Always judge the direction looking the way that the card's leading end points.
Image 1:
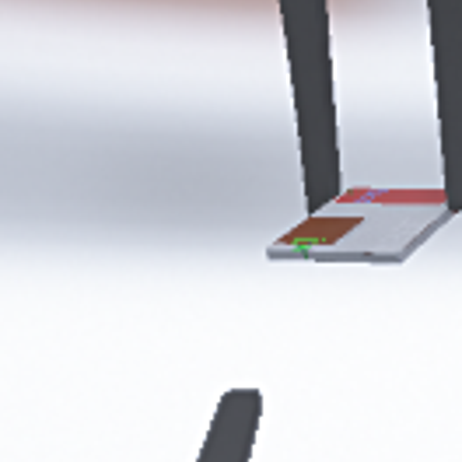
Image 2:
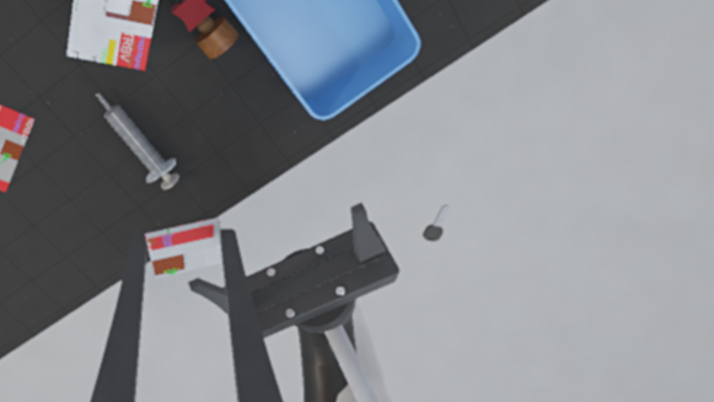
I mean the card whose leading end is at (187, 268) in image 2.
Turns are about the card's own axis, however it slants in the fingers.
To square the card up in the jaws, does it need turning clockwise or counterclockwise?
clockwise

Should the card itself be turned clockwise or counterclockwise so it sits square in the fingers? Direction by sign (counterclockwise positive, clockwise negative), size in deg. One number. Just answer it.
-11.8

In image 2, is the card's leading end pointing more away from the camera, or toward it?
away
